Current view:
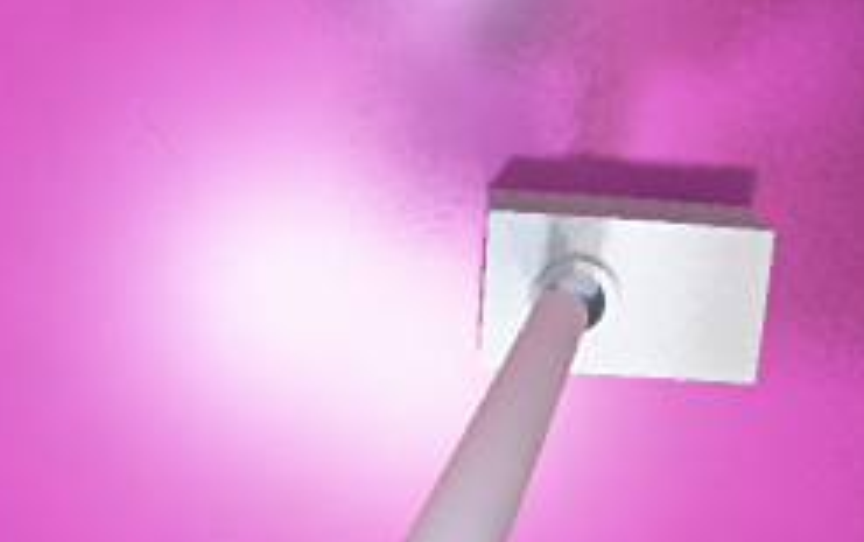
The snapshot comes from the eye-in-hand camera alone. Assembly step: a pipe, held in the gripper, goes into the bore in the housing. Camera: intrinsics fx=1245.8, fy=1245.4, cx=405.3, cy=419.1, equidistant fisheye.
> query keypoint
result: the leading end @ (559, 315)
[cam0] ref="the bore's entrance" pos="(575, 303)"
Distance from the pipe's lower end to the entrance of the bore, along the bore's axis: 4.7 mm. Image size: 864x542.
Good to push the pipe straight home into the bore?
Not yet. Tilt the pipe's rear end 10° right and 5° away from the camera, pivoting on its leading end. Move the pipe 3.0 mm right. Then guide it straight in.
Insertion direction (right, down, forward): [0.04, -0.36, 0.93]
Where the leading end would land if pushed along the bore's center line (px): (557, 307)
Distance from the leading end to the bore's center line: 3.0 mm
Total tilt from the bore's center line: 11°
